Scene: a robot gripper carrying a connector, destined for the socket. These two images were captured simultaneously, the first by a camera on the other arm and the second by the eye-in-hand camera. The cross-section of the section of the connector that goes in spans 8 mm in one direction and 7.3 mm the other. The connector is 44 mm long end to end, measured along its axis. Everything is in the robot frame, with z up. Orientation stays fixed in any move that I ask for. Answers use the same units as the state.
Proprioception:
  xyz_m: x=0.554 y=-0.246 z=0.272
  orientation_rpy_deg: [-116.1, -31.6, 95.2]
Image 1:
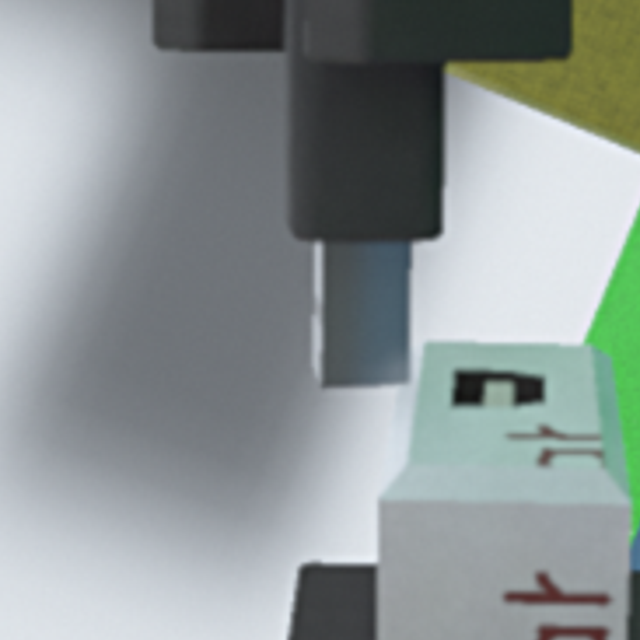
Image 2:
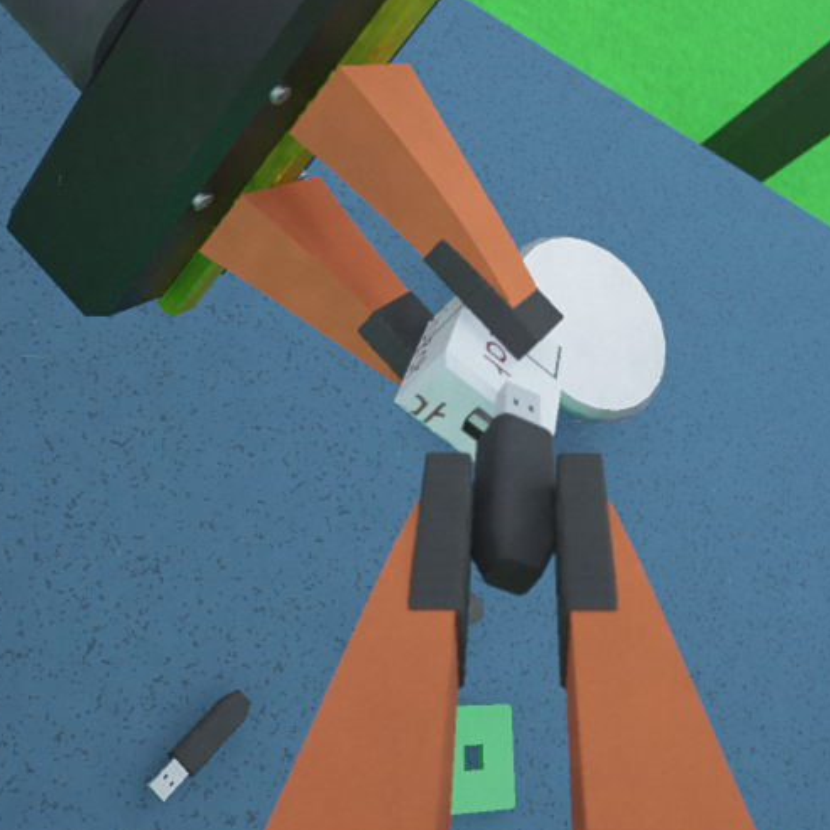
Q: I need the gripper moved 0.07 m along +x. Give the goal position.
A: x=0.624 y=-0.246 z=0.272
